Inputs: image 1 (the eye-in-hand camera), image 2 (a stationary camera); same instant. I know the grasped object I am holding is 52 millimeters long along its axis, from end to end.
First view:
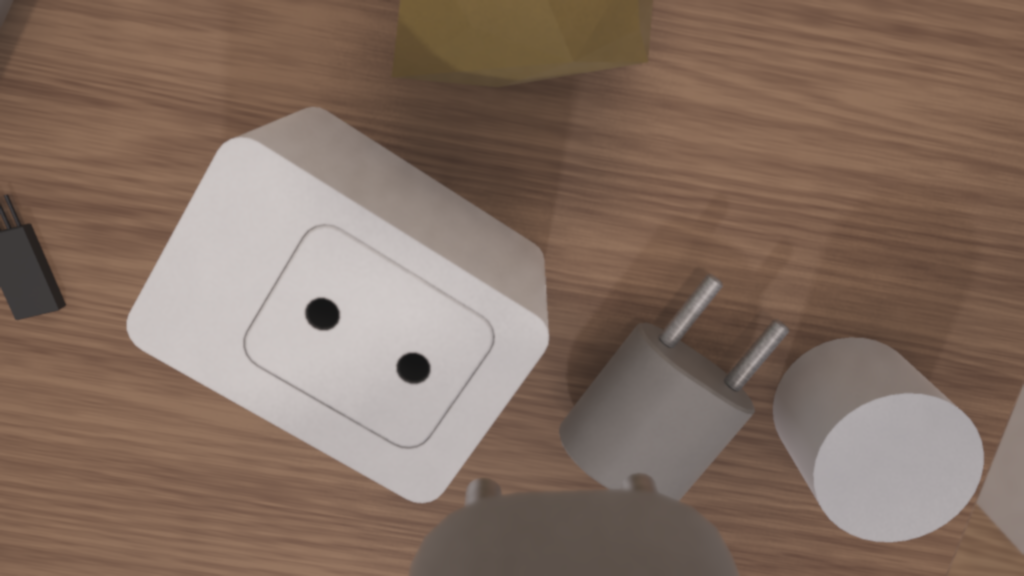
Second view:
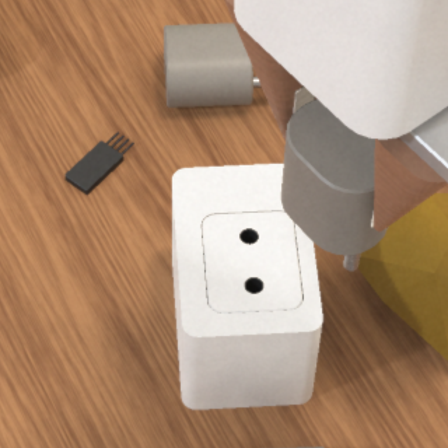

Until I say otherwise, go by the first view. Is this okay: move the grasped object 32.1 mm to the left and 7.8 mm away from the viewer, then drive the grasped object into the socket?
Not yet. Roll the grasped object 35° clockwise, as seen from its tail end. Then make that move, and push it straight in.

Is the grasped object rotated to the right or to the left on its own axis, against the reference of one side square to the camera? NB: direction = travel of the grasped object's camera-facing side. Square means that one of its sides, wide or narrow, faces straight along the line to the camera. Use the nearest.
right
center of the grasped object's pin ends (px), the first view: [560, 488]
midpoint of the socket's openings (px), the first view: [368, 341]
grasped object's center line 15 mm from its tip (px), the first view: [568, 566]
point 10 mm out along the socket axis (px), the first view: [357, 363]
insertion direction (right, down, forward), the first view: [0.01, -0.31, 0.95]
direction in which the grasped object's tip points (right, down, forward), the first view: [-0.01, -0.33, 0.95]
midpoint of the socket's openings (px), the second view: [251, 260]
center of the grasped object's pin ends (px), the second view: [329, 243]
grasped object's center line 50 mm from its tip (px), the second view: [343, 146]
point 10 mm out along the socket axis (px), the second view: [252, 243]
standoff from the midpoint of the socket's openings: 50.3 mm
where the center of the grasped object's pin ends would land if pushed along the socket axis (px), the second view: [317, 330]
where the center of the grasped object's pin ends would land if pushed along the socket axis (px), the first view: [551, 338]
